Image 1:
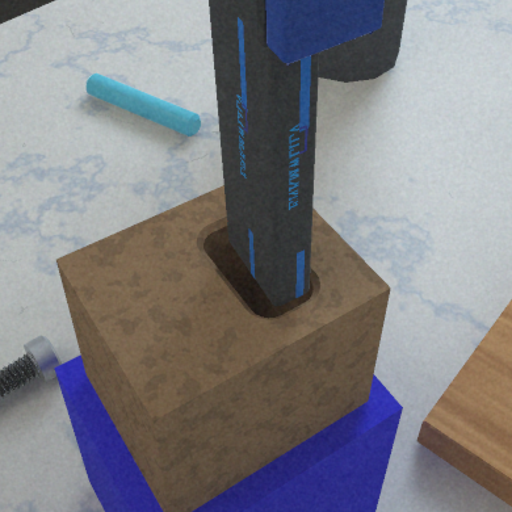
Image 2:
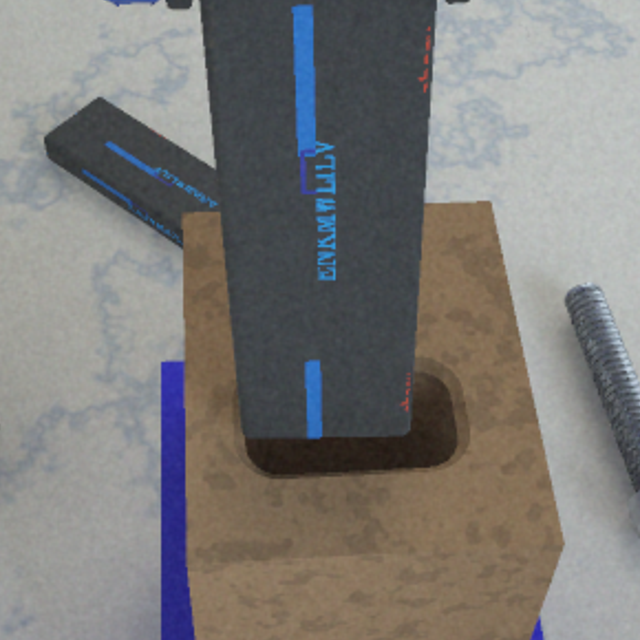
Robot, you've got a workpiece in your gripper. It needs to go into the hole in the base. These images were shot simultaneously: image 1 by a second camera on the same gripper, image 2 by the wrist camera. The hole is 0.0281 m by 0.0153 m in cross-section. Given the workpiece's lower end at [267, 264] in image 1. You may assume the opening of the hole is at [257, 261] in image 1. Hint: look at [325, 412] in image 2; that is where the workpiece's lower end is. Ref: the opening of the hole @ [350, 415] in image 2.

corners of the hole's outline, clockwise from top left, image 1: [195, 235], [251, 209], [322, 289], [263, 320]
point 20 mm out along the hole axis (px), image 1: [257, 198]
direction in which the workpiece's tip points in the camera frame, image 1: [0.02, 0.68, 0.73]
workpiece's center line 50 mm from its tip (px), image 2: [320, 121]
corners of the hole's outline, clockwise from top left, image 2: [242, 373], [447, 363], [463, 460], [246, 470]
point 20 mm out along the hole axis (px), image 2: [357, 324]
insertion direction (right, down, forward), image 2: [-0.02, 0.64, 0.77]
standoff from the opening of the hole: 2 mm
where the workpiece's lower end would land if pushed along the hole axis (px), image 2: [325, 420]
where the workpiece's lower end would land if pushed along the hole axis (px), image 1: [267, 270]
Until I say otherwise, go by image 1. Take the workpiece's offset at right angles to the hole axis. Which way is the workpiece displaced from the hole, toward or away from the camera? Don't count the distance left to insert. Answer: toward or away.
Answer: toward
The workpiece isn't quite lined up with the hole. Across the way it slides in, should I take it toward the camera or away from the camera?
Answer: away
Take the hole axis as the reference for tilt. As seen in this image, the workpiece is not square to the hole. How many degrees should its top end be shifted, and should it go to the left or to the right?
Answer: 2 degrees, to the right
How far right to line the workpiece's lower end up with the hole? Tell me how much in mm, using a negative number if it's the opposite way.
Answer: -2
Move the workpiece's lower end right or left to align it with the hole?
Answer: left
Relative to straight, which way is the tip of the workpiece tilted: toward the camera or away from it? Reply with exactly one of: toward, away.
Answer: away
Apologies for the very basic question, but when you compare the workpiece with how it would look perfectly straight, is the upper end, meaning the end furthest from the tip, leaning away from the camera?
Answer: No
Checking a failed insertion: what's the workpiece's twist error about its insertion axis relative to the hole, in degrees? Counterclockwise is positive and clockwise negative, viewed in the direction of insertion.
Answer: -4°
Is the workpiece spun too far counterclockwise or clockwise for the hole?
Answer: Clockwise
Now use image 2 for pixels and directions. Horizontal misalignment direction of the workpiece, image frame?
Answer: left
